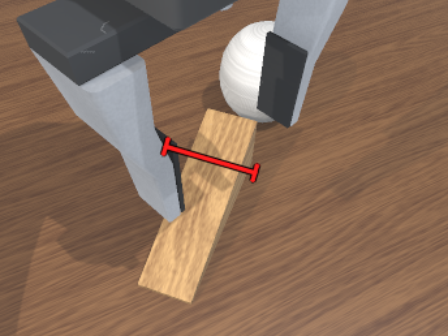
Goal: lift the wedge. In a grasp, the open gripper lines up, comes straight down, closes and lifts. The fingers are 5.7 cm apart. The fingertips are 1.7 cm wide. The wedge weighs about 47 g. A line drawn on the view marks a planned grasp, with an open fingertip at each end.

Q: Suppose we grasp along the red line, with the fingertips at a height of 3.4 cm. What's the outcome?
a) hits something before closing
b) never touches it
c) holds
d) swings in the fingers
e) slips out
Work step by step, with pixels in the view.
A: Open fingertips: (165, 146) and (254, 172)
Way in: clear.
Between the pads: nothing. They close 0.6 cm short of it.
Answer: b
